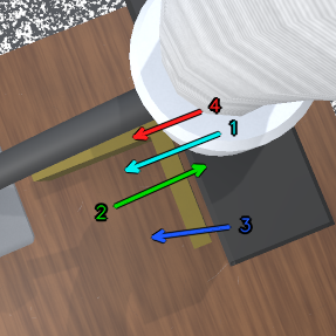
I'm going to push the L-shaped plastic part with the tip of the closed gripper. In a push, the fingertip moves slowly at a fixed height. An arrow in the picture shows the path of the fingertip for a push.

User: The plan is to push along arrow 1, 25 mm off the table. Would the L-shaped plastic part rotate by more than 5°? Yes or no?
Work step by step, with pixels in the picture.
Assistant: The push goes from (218, 133) to (127, 169).
In the picture, it goes mostly left.
The center of mass is at (138, 166).
The push's line passes through the center of mass.
Pushing left, through the center of mass, slides it with almost no turn.
Answer: No
